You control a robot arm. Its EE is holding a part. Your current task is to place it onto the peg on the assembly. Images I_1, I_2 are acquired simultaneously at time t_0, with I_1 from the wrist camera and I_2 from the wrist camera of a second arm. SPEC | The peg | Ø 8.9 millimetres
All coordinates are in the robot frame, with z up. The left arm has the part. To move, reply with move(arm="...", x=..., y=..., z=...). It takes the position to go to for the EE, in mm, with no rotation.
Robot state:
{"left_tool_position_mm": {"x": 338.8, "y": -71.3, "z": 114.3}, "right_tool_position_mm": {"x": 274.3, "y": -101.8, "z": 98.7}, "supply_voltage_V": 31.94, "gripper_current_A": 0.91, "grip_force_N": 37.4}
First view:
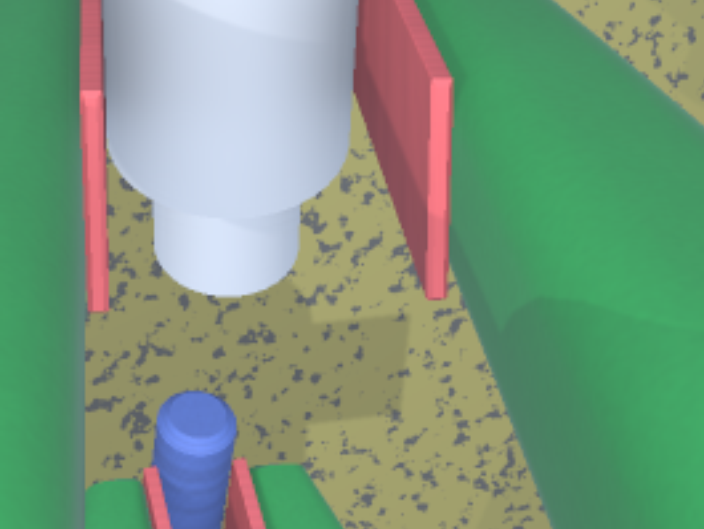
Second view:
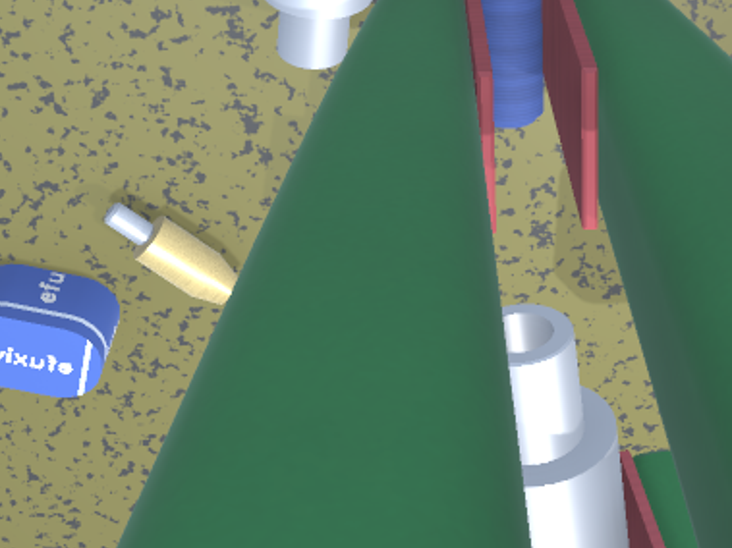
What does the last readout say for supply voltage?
31.94 V
